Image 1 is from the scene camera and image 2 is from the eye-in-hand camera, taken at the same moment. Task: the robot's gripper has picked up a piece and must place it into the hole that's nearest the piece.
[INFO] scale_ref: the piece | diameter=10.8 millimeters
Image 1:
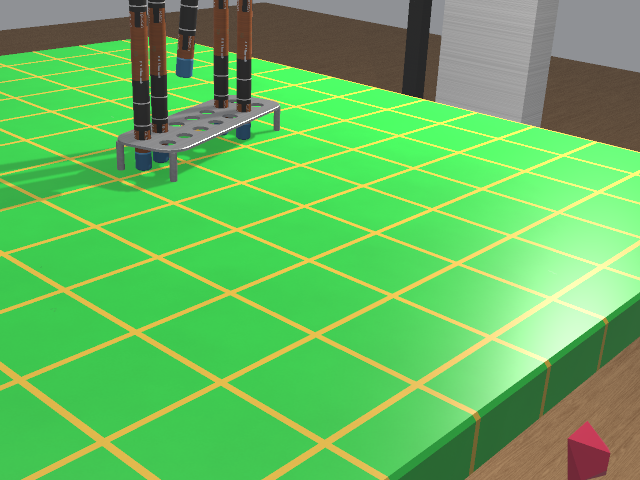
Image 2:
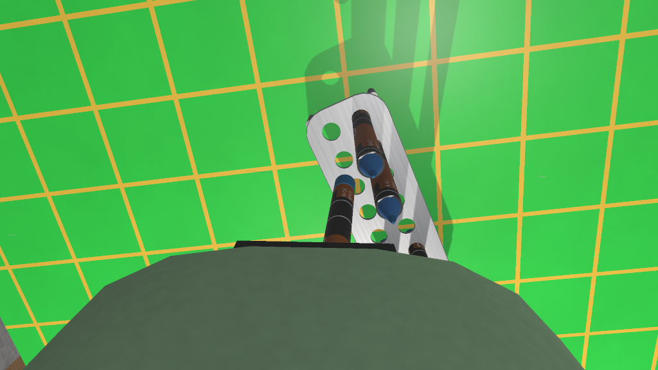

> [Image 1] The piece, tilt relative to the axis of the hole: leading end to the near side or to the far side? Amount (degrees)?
1° to the far side

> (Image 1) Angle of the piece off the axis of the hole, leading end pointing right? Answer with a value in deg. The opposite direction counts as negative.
-5

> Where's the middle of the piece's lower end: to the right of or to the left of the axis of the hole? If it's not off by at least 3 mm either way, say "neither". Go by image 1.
neither
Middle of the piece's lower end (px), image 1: [183, 76]
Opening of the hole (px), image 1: [184, 135]
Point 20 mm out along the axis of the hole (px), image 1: [184, 106]
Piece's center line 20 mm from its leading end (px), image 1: [186, 45]
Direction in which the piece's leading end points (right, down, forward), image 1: [-0.14, 0.91, 0.39]
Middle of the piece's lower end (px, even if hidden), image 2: [345, 182]
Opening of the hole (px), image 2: [344, 159]
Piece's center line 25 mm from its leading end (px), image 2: [342, 204]
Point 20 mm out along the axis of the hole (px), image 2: [344, 170]
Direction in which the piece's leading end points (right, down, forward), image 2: [0.10, -0.42, 0.90]
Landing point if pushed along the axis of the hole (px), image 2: [344, 160]
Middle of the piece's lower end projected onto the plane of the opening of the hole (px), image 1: [184, 135]

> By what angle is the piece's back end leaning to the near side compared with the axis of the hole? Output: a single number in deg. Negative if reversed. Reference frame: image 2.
-4

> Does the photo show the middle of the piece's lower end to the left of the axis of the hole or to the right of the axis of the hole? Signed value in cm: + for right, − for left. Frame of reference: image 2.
0.04
